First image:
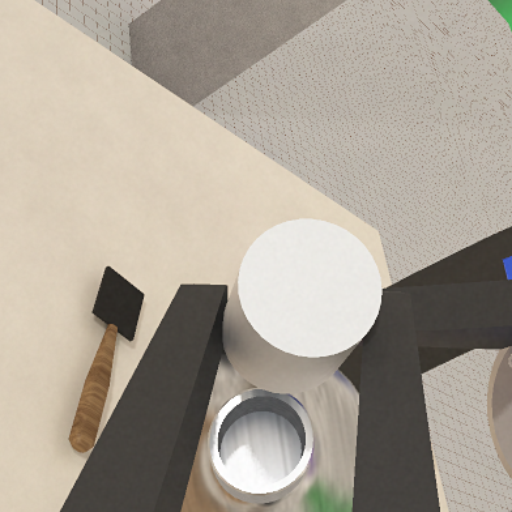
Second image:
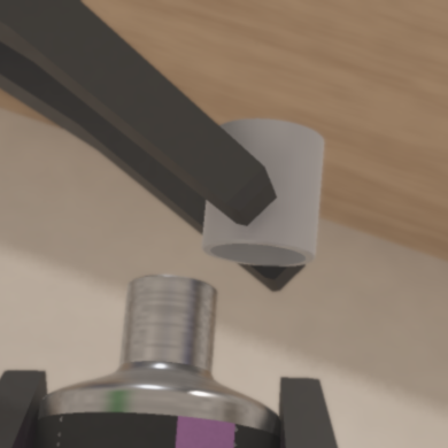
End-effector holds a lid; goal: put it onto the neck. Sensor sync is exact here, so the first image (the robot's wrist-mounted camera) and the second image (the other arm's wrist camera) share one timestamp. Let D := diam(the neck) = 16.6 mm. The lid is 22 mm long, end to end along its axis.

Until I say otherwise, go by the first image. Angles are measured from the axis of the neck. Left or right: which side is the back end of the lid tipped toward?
Right
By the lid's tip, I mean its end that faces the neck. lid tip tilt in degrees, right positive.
-7
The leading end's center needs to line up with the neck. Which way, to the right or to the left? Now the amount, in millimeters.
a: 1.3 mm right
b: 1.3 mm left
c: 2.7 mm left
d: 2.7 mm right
c
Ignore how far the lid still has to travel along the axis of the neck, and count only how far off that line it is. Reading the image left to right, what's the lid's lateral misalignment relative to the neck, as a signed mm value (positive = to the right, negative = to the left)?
+2.7 mm
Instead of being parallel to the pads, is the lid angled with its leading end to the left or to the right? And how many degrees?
13 degrees left
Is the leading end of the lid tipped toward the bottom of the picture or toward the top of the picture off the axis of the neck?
down
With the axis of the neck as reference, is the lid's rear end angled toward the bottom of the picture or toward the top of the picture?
up
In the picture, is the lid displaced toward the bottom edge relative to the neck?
No
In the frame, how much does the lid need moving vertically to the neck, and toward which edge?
16.2 mm, toward the bottom edge
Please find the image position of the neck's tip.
(261,440)
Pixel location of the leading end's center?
(285,330)
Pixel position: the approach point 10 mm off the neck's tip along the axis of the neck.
(262,430)
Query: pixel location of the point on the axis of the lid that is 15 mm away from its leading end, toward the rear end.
(303,300)
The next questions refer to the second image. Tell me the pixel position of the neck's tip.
(172,288)
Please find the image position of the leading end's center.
(258,254)
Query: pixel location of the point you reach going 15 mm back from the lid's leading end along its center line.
(265,173)
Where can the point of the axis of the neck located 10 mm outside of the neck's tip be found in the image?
(177,237)
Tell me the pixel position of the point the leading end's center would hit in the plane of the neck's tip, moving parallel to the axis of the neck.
(256,283)
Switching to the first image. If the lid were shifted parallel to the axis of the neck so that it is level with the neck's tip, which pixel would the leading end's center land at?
(284,338)
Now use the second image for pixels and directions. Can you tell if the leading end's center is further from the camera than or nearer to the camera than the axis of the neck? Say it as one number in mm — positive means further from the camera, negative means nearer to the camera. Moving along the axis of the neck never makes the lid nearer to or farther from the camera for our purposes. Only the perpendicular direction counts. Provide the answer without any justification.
-7.1
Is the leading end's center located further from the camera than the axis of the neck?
no
